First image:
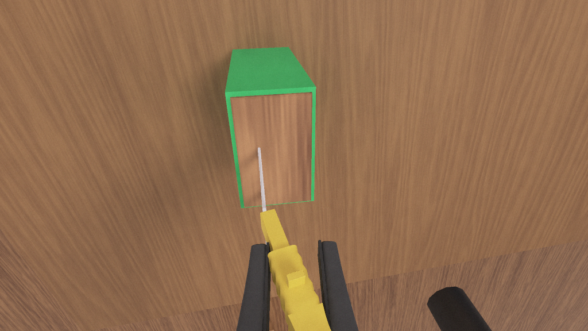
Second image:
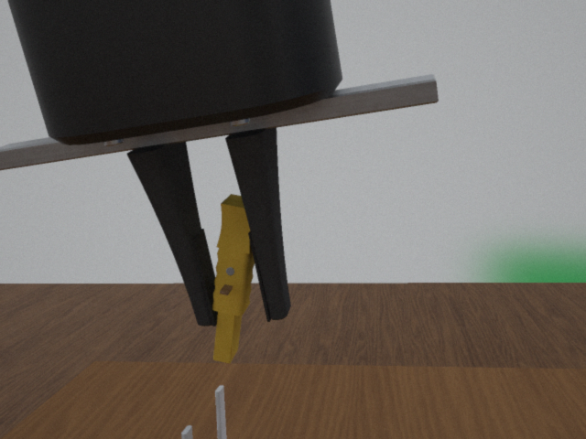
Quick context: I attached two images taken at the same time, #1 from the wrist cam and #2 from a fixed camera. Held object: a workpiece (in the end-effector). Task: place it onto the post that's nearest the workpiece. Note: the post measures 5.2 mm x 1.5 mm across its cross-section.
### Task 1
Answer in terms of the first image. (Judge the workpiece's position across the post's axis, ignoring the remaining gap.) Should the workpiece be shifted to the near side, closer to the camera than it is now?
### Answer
No

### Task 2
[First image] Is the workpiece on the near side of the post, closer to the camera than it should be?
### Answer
Yes

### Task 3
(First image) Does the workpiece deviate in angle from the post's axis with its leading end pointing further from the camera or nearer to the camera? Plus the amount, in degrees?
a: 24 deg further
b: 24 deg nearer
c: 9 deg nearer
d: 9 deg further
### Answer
c

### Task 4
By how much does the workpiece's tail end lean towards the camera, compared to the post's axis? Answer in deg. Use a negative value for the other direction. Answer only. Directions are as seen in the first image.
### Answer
-9

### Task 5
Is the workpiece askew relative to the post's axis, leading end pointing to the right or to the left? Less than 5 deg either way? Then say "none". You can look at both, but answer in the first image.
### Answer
Left

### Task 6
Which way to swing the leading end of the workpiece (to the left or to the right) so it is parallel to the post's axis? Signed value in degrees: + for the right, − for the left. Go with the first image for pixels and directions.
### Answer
12

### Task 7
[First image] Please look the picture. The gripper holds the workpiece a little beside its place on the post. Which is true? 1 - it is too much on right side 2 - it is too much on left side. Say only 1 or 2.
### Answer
1

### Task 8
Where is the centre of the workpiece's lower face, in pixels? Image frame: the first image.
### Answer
(267, 218)

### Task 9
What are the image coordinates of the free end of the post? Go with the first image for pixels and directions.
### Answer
(264, 212)

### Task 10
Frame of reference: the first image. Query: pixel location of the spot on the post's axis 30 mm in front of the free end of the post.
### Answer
(269, 272)

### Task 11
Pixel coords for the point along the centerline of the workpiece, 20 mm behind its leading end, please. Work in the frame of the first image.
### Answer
(284, 263)

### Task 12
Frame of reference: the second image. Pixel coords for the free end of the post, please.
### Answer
(219, 388)

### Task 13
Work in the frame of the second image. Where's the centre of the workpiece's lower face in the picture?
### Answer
(225, 355)

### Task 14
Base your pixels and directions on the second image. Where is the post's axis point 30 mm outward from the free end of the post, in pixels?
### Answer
(214, 295)

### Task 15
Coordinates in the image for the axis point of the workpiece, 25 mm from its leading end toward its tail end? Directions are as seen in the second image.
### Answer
(233, 284)

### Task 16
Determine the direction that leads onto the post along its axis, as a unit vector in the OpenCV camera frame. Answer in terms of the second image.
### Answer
[0.04, 0.99, 0.14]

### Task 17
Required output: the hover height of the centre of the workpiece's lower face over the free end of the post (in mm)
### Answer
9.3

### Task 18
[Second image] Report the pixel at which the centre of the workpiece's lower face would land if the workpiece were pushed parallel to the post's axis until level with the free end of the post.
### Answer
(227, 382)

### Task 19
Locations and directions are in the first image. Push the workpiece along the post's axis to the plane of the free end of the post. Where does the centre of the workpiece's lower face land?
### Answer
(266, 203)

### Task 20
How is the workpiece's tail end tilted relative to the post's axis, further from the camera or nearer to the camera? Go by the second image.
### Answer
Nearer
